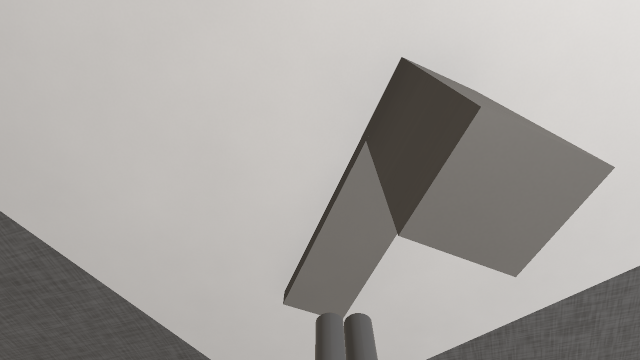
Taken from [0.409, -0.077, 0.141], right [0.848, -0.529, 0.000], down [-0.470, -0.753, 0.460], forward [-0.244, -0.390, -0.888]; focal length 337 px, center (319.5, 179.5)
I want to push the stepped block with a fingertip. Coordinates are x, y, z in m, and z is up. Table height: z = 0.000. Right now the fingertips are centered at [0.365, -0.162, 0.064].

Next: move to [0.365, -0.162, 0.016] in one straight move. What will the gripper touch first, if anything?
Nothing

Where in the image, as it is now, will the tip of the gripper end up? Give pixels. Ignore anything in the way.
[336, 238]

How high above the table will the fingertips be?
0.016 m

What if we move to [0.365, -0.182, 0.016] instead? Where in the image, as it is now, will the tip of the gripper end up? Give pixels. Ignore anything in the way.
[358, 266]

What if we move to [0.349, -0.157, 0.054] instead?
[296, 311]

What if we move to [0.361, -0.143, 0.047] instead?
[302, 261]

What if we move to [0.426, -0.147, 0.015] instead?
[450, 146]

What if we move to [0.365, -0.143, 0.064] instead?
[313, 292]

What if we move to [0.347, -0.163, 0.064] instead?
[299, 346]
